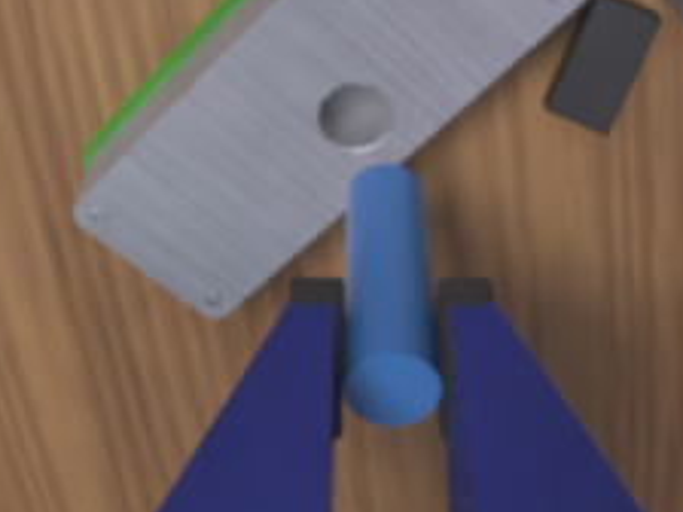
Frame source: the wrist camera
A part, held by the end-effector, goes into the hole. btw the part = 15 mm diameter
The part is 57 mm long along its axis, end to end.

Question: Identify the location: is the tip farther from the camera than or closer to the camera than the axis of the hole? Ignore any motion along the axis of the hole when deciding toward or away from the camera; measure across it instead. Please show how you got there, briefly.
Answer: Tip at (385, 197), hole at (355, 118)
Gap along the axis ≈ 24.1 mm
Pushed straight in, it lands at (379, 137)
Its miss has a component of 20.9 px farther from the camera
Scale that way ≈ 4.12 px/mm
Offset = 20.9 / 4.12 = 5.1 mm
Answer: farther
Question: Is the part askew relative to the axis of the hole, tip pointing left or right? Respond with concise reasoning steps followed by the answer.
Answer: Tip at (385, 197)
50 mm back along its center line: (391, 362)
If it were straight, that would be at (401, 365)
The difference has a component of 10.4 px left
At about 6.35 px/mm, that's 10.4 / 6.35 = 1.6 mm
Its back end leans asin(1.6 / 50) = 2° that way, so its tip points right
Answer: right
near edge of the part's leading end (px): (382, 163)
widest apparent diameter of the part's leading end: 76 px
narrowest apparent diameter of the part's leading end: 65 px
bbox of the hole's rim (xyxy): [319, 85, 391, 149]
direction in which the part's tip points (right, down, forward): [0.02, -0.51, 0.86]
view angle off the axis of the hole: 28°
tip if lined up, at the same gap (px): (359, 176)
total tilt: 2°
